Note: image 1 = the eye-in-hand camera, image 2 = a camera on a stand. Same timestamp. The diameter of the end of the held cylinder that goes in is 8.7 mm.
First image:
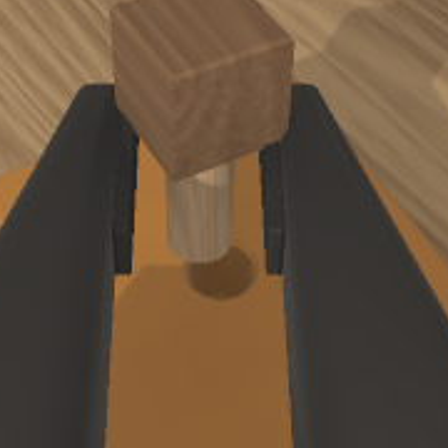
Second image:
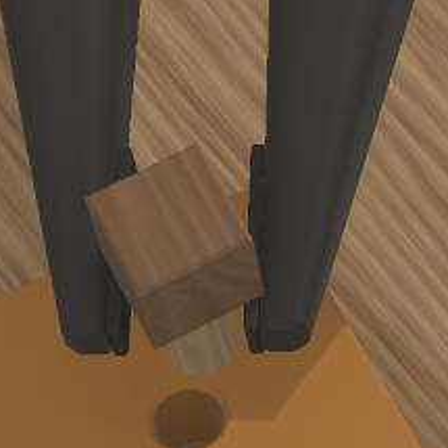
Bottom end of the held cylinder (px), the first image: x=200, y=238
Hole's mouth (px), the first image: x=221, y=268
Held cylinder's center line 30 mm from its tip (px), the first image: x=200, y=60
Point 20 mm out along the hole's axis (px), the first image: x=220, y=180
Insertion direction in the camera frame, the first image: [0.02, 0.66, 0.75]
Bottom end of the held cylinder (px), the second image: x=202, y=345
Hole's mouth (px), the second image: x=188, y=417
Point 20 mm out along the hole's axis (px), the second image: x=173, y=336
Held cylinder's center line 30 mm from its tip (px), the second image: x=173, y=239
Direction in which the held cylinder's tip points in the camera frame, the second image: [0.04, 0.50, 0.87]
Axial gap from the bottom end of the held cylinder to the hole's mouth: 12.2 mm
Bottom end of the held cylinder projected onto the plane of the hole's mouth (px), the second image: x=211, y=394
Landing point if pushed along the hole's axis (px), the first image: x=201, y=288
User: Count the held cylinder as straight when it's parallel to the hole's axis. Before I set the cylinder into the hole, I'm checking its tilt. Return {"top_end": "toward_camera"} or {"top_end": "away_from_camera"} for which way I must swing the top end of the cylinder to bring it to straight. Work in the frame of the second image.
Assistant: {"top_end": "away_from_camera"}
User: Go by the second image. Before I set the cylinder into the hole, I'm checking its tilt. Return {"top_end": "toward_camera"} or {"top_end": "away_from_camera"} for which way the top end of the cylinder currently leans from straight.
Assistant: {"top_end": "toward_camera"}
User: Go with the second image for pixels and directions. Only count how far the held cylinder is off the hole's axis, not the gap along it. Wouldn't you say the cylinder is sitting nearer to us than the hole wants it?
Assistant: No
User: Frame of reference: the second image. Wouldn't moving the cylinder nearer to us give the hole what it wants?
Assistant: Yes
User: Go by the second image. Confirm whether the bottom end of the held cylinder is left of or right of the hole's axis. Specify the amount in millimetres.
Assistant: Right, 3.5 mm
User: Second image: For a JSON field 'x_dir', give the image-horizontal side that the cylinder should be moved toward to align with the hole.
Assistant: left
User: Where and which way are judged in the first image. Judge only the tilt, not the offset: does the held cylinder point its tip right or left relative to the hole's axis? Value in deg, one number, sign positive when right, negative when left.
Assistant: -1
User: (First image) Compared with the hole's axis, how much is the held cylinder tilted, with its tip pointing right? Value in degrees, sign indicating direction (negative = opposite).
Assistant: -1
